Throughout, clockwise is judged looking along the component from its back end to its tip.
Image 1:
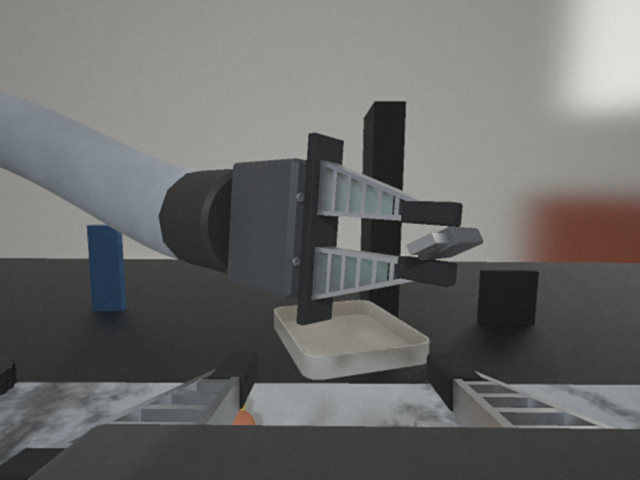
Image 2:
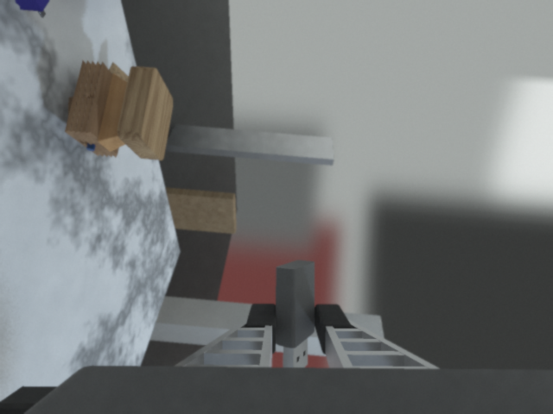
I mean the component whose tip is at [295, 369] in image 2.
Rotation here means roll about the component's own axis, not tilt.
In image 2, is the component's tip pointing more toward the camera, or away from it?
away
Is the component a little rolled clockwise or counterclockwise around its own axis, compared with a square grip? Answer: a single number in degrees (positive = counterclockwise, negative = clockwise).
-30
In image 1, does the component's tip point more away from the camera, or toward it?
toward
